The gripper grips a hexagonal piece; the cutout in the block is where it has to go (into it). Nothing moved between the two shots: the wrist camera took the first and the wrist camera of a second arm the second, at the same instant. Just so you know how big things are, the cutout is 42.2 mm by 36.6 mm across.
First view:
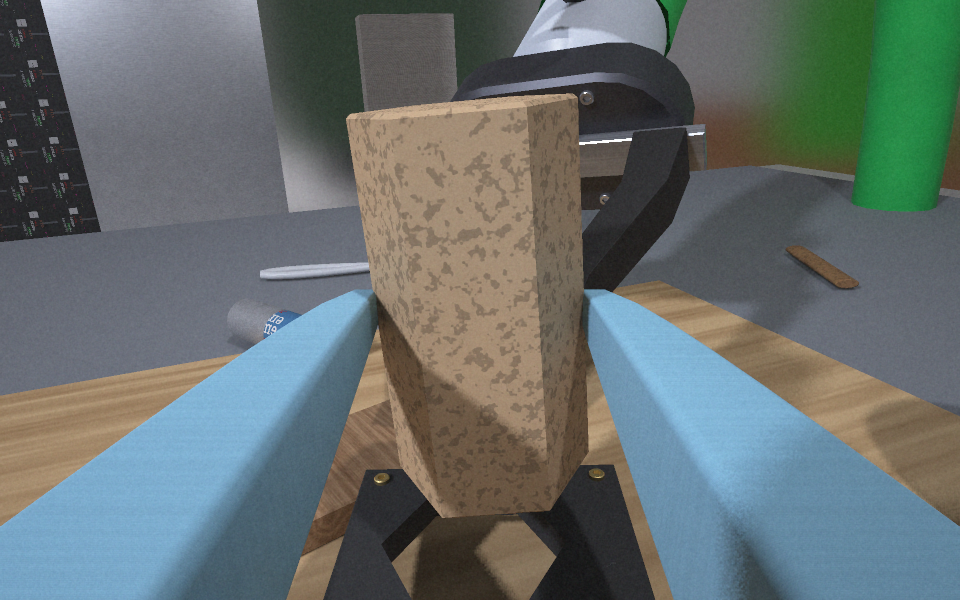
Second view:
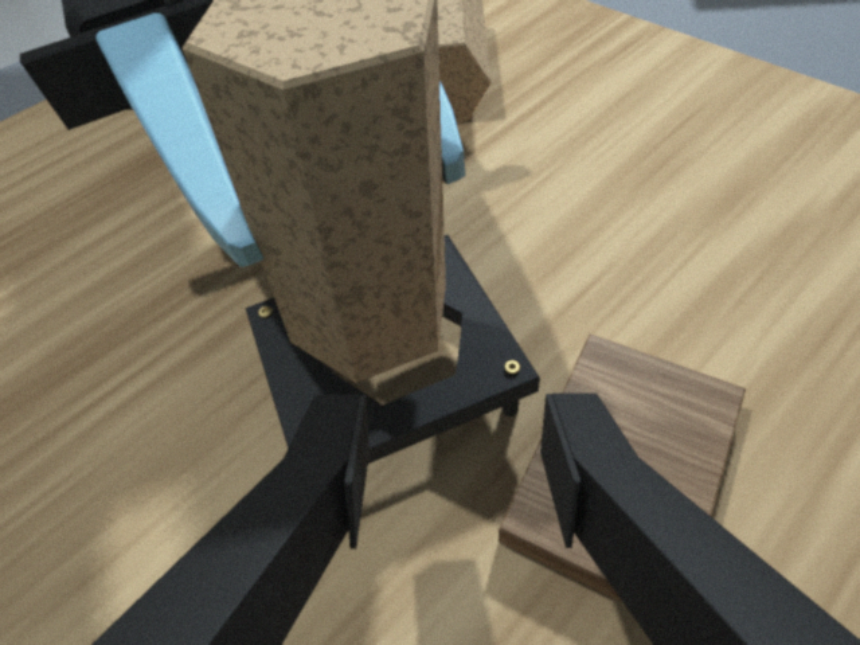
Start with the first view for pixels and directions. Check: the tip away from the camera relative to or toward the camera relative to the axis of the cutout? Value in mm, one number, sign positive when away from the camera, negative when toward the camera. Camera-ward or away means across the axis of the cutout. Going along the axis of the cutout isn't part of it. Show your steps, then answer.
The first view: tip at (494, 461), cutout at (473, 542)
The second view: tip at (371, 314), cutout at (395, 339)
Let g be the gap along the axis, d the offset away from the first view's camera, and s the offset to the right in the first view
s ≈ 5.6 mm
In the first view it looks 16.3 mm out along the axis: 0.74 g + 0.67 d - 0.02 s = 16.3
In the second view it looks 7.4 mm out along the axis: 0.59 g - 0.78 d - 0.19 s = 7.4
Solving: g = 19.0 mm, d = 3.5 mm
Answer: 3.5

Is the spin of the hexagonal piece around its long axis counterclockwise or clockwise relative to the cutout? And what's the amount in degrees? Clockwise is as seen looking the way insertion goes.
counterclockwise, 1°

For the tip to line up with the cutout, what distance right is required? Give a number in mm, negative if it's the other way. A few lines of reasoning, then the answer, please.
Tip at (494, 461), cutout at (473, 542)
Gap along the axis ≈ 18.9 mm
Pushed straight in, it lands at (497, 530)
Its miss has a component of 24.3 px right
Scale that way ≈ 4.35 px/mm
Offset = 24.3 / 4.35 = 5.6 mm
Answer: -5.6

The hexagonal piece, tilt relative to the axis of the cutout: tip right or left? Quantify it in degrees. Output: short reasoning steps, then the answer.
Tip at (494, 461)
50 mm back along its center line: (473, 243)
If it were straight, that would be at (485, 242)
The difference has a component of 11.7 px left
At about 5.17 px/mm, that's 11.7 / 5.17 = 2.3 mm
Its top leans asin(2.3 / 50) = 3° that way, so its tip points right
Answer: right, 3°
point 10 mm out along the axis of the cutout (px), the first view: (471, 506)
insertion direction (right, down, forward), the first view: [0.04, 0.94, 0.34]
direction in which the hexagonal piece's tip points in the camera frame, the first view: [0.09, 0.94, 0.34]
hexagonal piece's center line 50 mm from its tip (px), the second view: (340, 149)
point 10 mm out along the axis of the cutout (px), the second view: (390, 318)
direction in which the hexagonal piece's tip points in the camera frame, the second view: [0.04, 0.61, 0.79]
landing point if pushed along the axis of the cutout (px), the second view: (381, 356)

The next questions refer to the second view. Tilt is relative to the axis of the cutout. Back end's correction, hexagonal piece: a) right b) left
b

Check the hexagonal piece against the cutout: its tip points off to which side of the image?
Left
